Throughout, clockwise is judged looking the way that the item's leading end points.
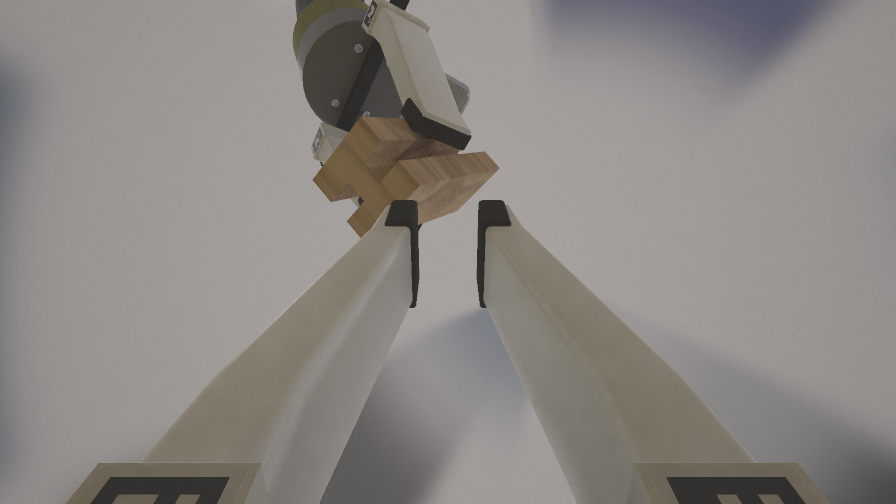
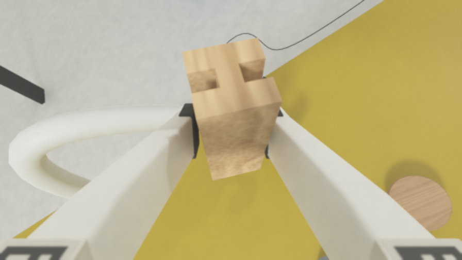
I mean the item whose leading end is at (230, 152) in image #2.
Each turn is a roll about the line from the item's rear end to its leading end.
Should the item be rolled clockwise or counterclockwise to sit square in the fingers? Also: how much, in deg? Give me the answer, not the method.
clockwise, 13.7 degrees
